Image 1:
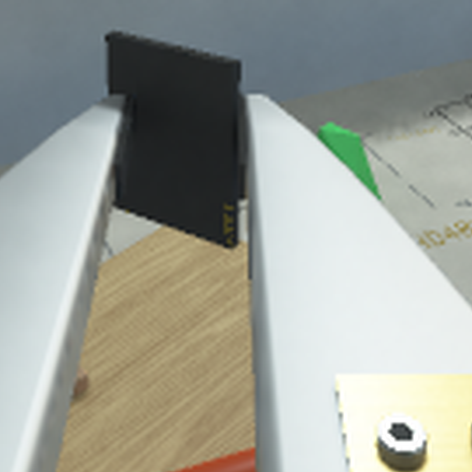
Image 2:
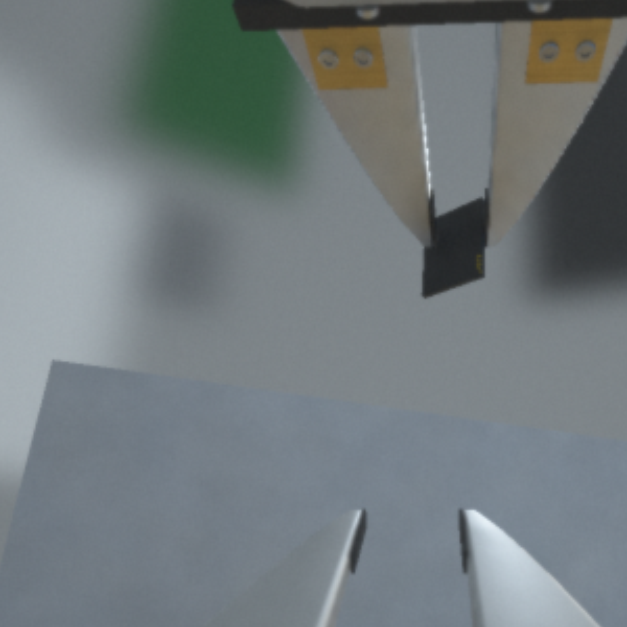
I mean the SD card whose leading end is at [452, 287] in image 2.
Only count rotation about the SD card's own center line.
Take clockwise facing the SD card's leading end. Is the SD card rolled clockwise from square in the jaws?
no
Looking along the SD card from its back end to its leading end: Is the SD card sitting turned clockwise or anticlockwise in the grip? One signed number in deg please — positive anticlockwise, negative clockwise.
-31
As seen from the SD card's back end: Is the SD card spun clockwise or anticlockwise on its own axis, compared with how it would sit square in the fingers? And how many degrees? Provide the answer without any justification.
clockwise, 31°
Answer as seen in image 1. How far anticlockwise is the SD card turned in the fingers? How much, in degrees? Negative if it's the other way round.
-31
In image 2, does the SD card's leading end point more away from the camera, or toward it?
toward
